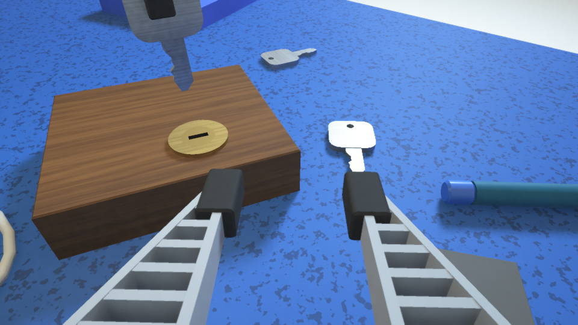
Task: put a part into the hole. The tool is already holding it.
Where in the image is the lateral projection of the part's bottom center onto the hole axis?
[189, 88]

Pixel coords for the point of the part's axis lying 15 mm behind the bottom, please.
[174, 49]

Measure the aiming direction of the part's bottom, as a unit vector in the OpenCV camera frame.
[0.06, 0.80, 0.60]

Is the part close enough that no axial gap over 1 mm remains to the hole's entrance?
No

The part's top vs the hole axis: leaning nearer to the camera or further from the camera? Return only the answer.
Further

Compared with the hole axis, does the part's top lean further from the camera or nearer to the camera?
Further

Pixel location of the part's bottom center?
[184, 89]

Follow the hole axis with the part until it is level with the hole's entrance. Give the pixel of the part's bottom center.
[194, 136]

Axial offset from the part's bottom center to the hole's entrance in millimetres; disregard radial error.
21.4 mm

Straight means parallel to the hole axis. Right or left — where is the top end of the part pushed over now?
It is pushed over to the left.

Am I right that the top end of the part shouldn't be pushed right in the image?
No
